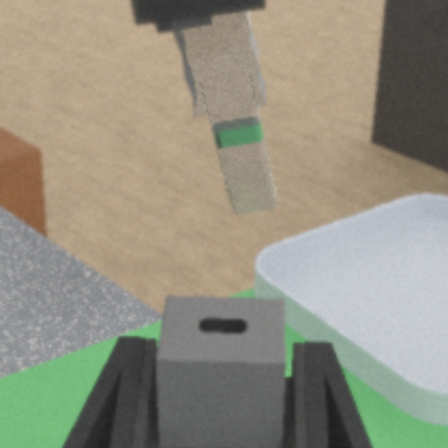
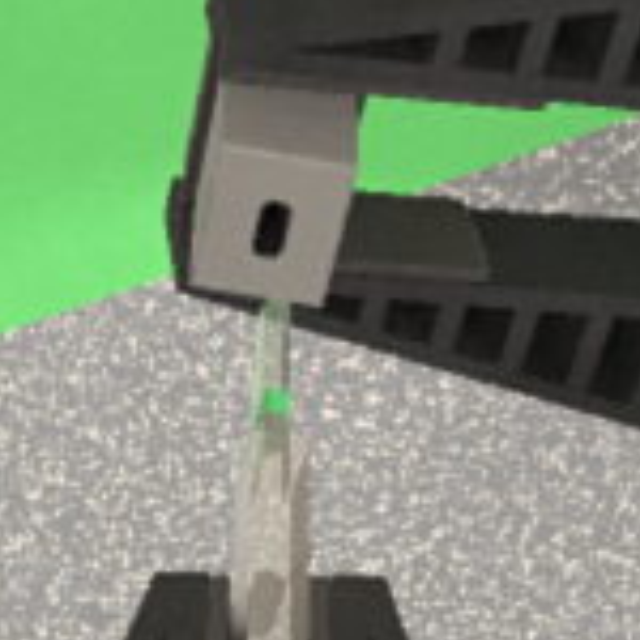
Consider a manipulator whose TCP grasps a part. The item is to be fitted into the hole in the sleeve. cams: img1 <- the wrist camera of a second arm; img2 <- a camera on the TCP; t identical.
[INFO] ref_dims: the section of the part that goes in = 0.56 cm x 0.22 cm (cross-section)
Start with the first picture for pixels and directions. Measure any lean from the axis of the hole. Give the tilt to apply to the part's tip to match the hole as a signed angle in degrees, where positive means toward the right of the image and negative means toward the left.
-12°
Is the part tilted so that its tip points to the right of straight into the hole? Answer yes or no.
yes
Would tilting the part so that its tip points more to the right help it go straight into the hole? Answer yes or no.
no
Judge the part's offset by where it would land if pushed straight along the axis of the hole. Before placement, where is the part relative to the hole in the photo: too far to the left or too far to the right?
It's too far to the right.
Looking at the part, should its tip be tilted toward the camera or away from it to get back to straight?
toward
